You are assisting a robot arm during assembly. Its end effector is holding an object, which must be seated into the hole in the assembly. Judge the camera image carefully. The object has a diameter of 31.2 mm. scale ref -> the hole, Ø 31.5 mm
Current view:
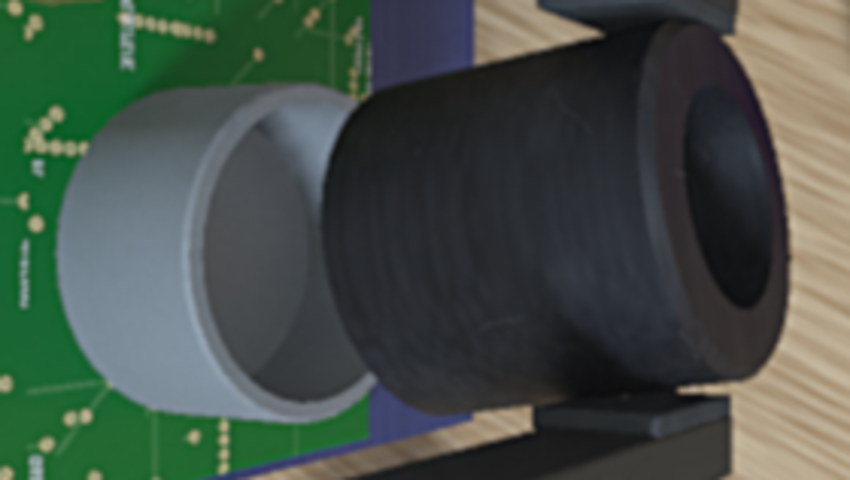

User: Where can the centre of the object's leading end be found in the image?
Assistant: (436, 249)
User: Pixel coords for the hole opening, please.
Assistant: (319, 252)
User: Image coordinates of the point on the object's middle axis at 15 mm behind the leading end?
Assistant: (576, 224)
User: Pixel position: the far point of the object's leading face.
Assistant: (524, 250)
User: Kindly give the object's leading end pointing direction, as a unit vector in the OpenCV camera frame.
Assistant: [-0.92, 0.15, 0.36]
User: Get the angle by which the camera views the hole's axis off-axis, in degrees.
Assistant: 49.4
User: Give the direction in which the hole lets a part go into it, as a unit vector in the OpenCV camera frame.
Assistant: [-0.93, -0.01, 0.36]
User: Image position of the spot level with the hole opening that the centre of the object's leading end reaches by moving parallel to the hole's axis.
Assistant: (272, 247)
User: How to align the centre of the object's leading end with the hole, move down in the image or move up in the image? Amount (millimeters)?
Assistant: 1 mm down
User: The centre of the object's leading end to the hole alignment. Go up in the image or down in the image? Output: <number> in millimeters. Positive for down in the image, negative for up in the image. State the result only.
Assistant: +1
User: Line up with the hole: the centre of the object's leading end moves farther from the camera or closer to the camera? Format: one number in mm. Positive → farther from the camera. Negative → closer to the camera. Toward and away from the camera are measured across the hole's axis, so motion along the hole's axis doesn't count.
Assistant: +7
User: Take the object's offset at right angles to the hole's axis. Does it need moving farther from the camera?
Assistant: Yes.
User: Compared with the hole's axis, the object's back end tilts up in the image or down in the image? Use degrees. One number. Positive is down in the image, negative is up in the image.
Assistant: -9.1
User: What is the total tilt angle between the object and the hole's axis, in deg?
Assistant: 9.1
